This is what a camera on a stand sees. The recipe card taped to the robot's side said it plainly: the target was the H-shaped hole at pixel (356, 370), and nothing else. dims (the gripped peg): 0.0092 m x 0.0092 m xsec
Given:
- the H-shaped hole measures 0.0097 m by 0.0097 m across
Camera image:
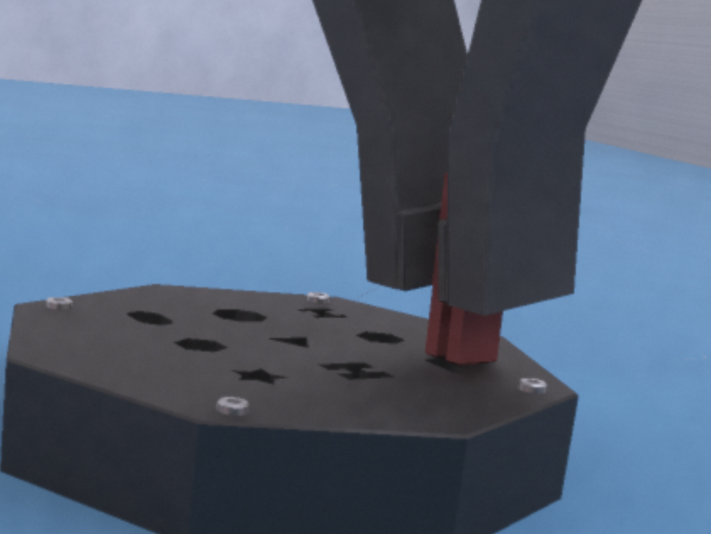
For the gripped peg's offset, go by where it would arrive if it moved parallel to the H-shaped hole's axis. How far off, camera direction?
17.9 mm too far from the camera.
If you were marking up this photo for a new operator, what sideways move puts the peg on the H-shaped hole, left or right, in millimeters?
Left, 17.7 mm
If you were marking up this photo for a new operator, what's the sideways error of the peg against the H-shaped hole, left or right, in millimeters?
Right, 17.7 mm
